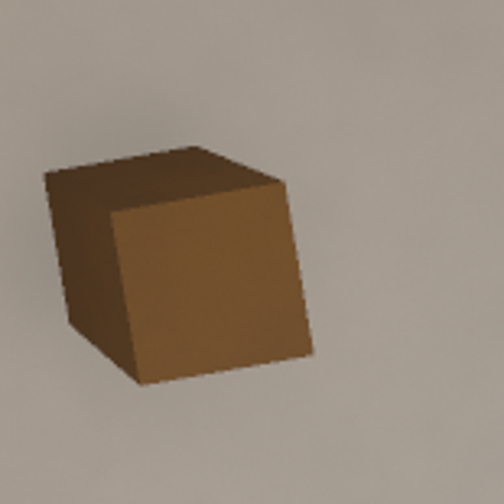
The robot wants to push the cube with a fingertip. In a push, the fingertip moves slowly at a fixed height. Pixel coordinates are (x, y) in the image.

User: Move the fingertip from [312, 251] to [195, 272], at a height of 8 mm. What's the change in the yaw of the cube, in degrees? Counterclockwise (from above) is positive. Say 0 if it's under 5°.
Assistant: -19

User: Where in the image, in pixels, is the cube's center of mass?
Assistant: [169, 257]

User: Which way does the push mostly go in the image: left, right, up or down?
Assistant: left
